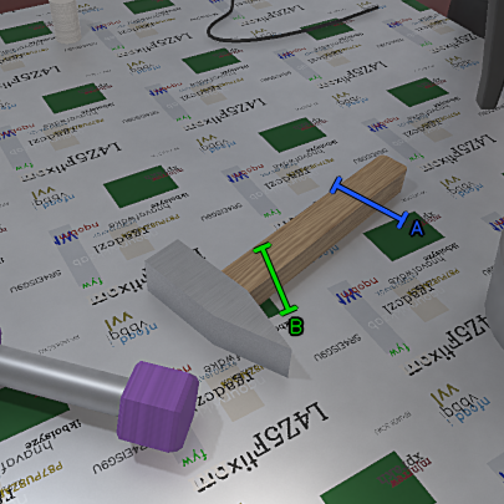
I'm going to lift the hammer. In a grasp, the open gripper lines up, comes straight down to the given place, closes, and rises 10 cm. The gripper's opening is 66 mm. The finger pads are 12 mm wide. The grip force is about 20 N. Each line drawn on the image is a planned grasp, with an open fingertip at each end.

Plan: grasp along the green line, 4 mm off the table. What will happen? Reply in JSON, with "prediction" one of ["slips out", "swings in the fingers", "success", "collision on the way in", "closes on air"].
{"prediction": "swings in the fingers"}
